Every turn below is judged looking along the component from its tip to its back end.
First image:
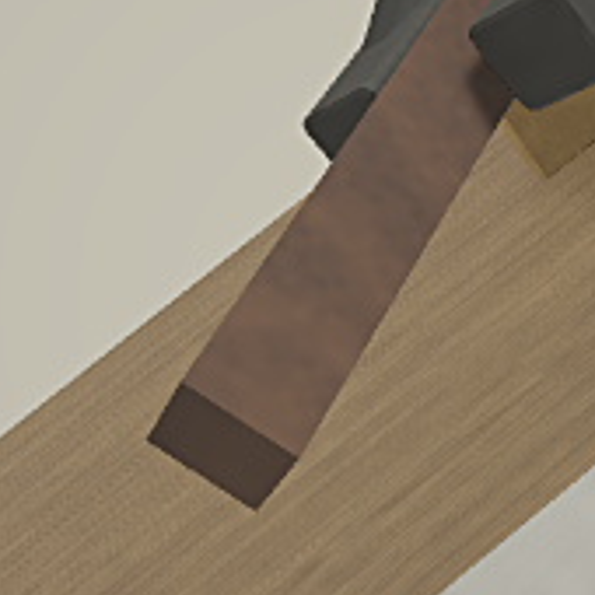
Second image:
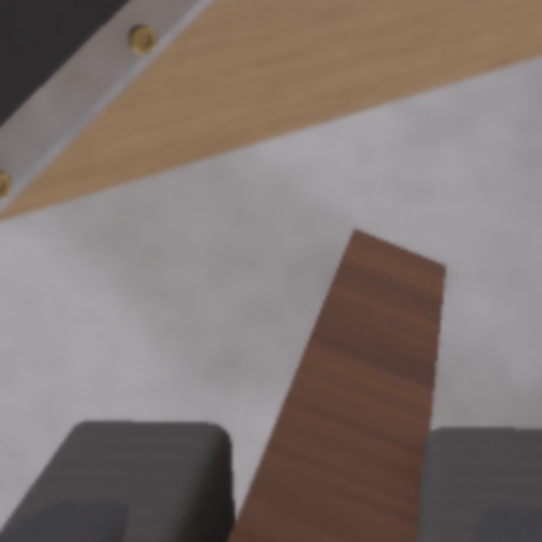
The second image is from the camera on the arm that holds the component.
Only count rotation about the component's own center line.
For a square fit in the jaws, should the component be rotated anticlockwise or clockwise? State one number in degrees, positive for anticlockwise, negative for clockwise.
-22
